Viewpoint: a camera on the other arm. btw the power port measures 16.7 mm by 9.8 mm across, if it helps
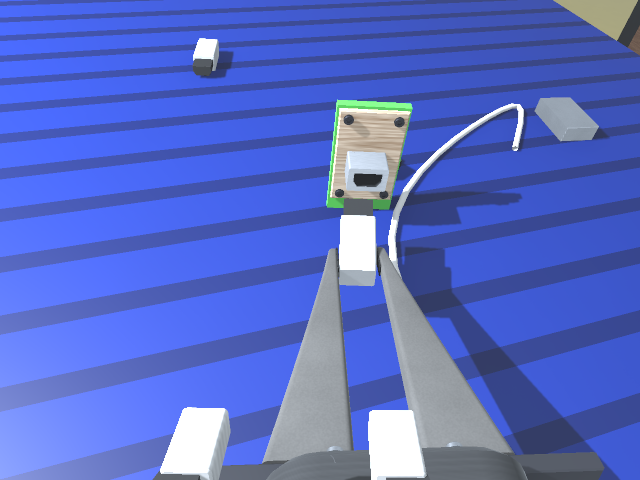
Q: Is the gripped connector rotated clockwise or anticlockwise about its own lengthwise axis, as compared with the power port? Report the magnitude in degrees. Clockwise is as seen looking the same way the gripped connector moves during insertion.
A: 4° anticlockwise
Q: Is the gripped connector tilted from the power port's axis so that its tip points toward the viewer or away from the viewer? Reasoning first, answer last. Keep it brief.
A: Tip at (357, 204)
30 mm back along its center line: (357, 246)
If it were straight, that would be at (362, 243)
The difference has a component of 3.2 px away from the viewer
At about 1.29 px/mm, that's 3.2 / 1.29 = 2.5 mm
Its rear end leans asin(2.5 / 30) = 5° that way, so its tip points toward the viewer
=> Toward
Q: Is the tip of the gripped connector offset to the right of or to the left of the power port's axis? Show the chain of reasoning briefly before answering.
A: Tip at (357, 204), power port at (367, 180)
Gap along the axis ≈ 20.3 mm
Pushed straight in, it lands at (355, 180)
Its miss has a component of 12.2 px to the left
Scale that way ≈ 1.7 px/mm
Offset = 12.2 / 1.7 = 7.2 mm
=> Left
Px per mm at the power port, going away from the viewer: 1.3
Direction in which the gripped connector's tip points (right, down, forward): [0.05, -0.79, 0.62]
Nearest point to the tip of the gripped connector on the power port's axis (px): (370, 203)
